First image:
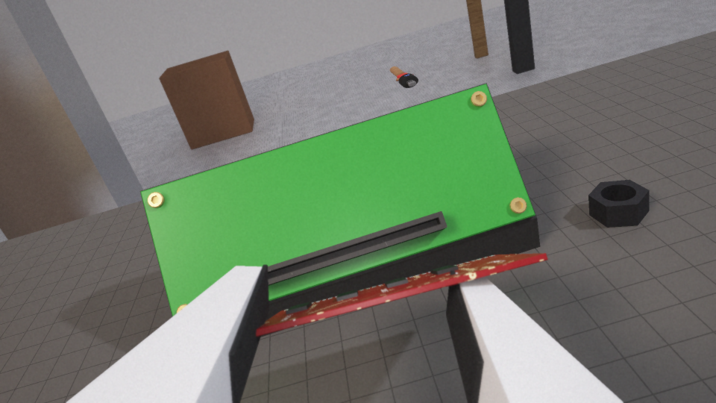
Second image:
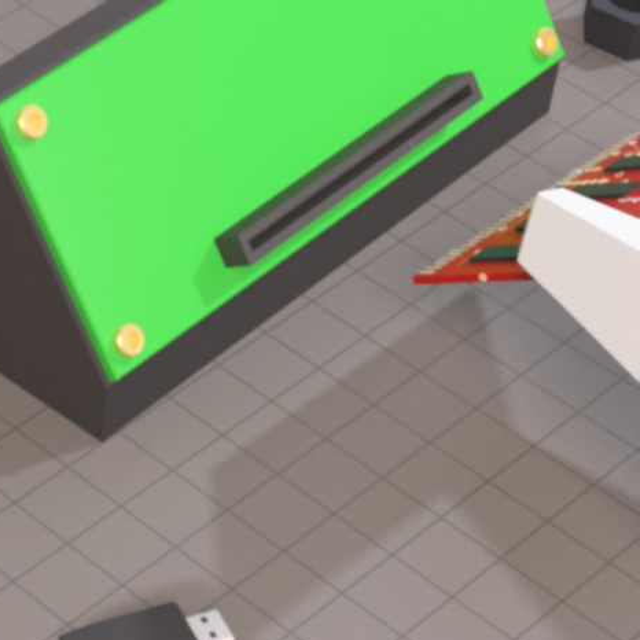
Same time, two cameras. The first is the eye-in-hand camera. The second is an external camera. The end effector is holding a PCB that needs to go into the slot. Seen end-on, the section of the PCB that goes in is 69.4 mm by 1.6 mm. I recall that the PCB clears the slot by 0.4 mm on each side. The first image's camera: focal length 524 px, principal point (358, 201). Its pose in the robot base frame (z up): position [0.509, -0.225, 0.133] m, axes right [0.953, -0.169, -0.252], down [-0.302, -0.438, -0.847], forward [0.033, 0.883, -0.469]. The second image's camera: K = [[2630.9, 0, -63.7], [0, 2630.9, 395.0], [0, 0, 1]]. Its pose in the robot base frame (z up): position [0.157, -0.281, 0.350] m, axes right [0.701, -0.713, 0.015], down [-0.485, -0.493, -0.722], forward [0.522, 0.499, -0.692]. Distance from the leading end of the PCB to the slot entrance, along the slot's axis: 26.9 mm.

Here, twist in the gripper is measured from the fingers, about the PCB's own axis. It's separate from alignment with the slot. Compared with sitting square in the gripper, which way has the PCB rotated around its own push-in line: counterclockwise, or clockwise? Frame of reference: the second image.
It has rotated counterclockwise, by 16 degrees.
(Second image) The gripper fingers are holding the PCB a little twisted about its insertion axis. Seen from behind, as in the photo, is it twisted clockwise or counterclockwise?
Counterclockwise
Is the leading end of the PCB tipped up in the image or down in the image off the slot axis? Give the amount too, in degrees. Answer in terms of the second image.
2 degrees up
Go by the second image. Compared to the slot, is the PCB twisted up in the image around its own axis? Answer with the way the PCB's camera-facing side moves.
Yes
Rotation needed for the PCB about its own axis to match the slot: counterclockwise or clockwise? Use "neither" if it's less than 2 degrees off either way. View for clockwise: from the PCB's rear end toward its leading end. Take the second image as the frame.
Counterclockwise
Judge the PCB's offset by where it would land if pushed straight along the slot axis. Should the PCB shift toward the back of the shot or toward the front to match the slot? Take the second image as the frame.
Toward the front
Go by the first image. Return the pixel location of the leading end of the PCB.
(389, 285)
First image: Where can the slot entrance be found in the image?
(349, 249)
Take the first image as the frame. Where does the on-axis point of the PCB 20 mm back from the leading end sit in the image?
(393, 288)
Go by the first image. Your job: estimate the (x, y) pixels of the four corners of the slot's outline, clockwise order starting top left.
(259, 275), (436, 218), (438, 224), (261, 281)
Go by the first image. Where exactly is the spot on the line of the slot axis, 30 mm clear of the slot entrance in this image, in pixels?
(346, 243)
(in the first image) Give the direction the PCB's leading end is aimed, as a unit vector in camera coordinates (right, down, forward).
[0.00, 0.11, 0.99]
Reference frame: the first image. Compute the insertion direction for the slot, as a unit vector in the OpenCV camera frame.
[0.01, 0.15, 0.99]
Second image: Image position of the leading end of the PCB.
(526, 205)
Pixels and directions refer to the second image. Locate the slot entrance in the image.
(365, 164)
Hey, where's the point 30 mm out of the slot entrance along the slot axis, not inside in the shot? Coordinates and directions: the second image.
(480, 147)
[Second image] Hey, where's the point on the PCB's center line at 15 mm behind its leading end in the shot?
(588, 201)
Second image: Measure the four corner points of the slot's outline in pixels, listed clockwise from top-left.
(251, 238), (468, 84), (472, 95), (256, 249)
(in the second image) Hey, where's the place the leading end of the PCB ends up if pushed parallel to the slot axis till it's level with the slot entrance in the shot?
(423, 218)
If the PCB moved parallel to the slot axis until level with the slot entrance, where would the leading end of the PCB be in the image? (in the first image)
(385, 284)
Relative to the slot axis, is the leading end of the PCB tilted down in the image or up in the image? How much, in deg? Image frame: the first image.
2 degrees up
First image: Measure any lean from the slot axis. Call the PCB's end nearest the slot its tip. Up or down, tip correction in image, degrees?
Down 2°
